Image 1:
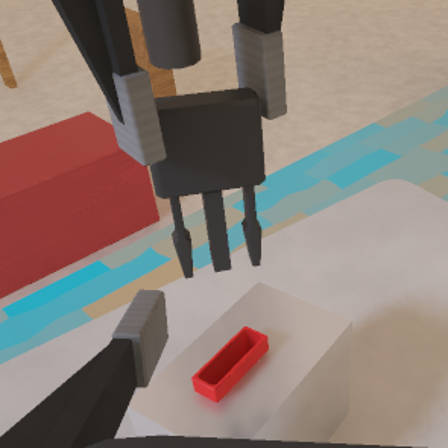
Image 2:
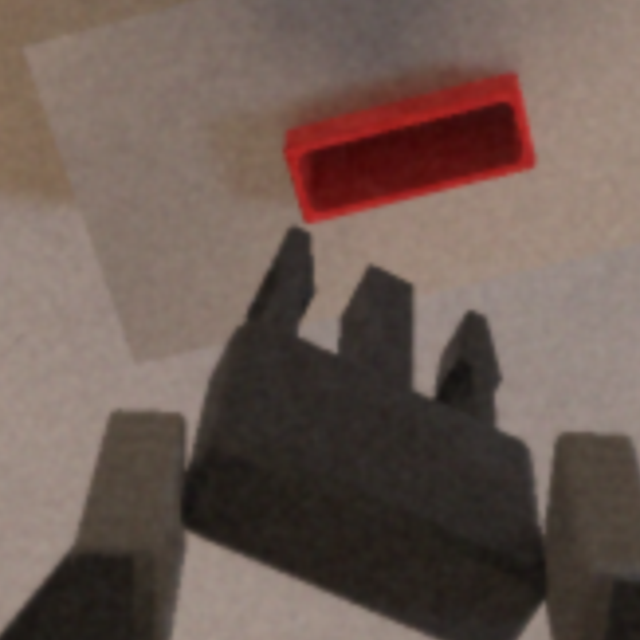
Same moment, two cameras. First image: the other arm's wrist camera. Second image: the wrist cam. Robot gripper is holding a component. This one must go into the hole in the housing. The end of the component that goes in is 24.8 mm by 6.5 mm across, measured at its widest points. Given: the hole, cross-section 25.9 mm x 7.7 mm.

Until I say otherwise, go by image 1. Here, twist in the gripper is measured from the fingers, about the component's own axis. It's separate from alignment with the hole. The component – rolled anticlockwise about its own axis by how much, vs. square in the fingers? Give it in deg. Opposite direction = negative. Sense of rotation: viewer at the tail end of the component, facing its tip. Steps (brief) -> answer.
Across its tip, its midline runs from (183, 272) to (258, 259)
Square in the fingers, that would run from (188, 280) to (252, 251)
So it's rolled about 23° clockwise
So: -23
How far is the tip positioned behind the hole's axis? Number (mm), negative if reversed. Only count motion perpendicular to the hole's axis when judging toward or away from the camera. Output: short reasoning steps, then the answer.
Image 1: tip at (221, 265), hole at (230, 355)
Image 2: tip at (377, 298), hole at (410, 158)
Let g be the gap along the axis, d the offset away from image 1's camera, and s the offset to the right in image 1
s ≈ 1.8 mm
In image 1 it looks 26.7 mm out along the axis: 0.69 g + 0.72 d = 26.7
In image 2 it looks -4.4 mm across the axis (right is positive): -0.58 d - 0.81 s = -4.4
Solving: g = 33.4 mm, d = 5.1 mm
So: 5.1
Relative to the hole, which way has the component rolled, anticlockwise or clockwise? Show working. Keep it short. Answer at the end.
Across its tip, its midline runs from (183, 272) to (258, 259)
Matched to the hole, that would run from (196, 285) to (244, 247)
So it's rolled about 41° clockwise
So: clockwise
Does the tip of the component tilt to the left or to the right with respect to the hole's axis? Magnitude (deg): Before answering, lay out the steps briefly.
Tip at (221, 265)
30 mm back along its center line: (208, 172)
If it were straight, that would be at (206, 174)
The difference has a component of 2.3 px to the right
At about 3.89 px/mm, that's 2.3 / 3.89 = 0.6 mm
Its tail end leans asin(0.6 / 30) = 1° that way, so its tip points to the left
So: left, 1°
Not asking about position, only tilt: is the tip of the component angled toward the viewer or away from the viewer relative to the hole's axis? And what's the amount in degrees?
toward, 1°
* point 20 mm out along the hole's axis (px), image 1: (223, 310)
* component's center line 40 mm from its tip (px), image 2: (367, 497)
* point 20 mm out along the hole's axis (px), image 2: (415, 218)
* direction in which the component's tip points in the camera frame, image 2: [0.04, -0.50, 0.86]
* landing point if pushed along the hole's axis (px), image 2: (374, 187)
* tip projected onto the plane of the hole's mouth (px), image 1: (234, 344)
